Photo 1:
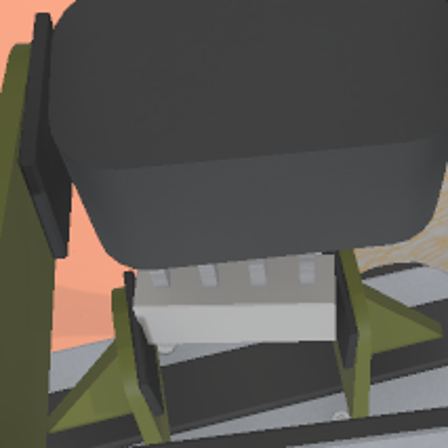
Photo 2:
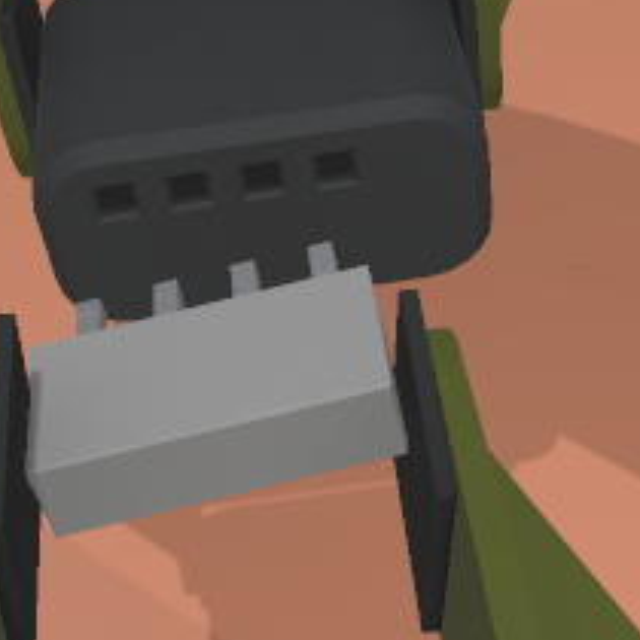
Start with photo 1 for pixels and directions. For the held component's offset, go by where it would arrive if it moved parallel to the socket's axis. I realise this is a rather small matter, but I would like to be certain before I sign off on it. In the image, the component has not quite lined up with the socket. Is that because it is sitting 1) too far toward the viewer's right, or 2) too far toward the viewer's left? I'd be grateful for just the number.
2
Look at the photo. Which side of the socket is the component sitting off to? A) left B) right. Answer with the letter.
A
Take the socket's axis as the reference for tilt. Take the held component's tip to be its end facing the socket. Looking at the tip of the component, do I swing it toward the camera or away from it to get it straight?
Toward
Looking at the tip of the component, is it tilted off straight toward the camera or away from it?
Away
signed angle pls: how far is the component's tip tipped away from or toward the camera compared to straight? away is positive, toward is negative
+3°
